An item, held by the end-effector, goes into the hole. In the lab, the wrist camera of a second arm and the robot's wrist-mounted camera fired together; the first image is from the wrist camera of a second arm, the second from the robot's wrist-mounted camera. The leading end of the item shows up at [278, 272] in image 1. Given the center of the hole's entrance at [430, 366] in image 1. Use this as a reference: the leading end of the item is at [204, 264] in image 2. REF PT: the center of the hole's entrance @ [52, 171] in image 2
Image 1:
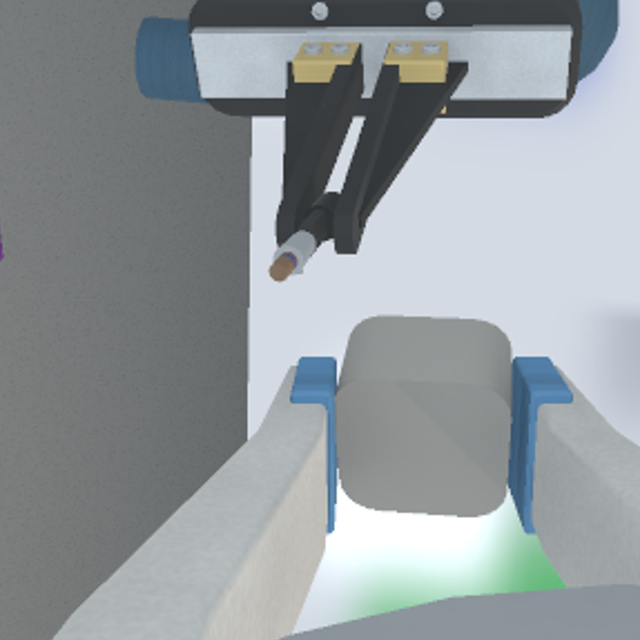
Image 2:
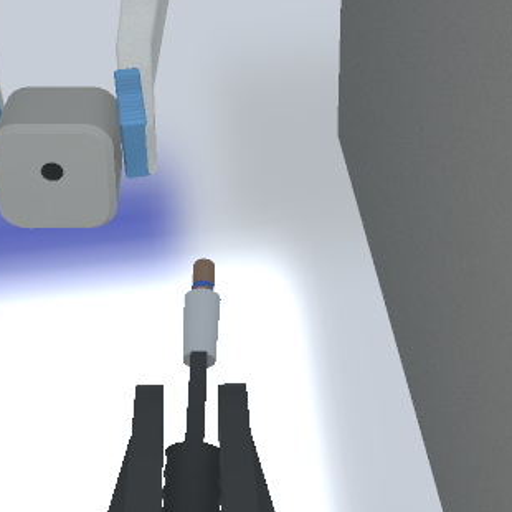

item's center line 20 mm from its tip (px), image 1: [307, 239]
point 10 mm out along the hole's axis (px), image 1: [435, 328]
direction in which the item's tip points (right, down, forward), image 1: [-0.21, 0.39, -0.90]
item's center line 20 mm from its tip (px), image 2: [198, 377]
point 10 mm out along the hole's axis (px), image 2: [43, 203]
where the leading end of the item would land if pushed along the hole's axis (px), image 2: [202, 173]
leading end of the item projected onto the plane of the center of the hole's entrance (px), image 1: [243, 361]
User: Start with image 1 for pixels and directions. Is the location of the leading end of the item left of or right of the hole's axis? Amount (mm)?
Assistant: 29.0 mm left
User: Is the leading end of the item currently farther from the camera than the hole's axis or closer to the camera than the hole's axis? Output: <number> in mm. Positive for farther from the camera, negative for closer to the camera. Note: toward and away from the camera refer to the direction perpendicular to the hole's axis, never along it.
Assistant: 8.7
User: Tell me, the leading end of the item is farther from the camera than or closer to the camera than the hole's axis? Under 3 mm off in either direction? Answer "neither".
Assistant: farther
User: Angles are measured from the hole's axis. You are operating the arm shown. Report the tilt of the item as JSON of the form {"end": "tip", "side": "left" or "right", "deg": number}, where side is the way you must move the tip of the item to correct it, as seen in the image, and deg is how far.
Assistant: {"end": "tip", "side": "right", "deg": 7}
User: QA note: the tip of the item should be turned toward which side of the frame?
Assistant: Right
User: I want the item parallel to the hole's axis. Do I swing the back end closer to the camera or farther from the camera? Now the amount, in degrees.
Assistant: 12° closer
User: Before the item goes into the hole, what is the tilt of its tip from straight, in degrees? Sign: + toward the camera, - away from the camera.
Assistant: +12°
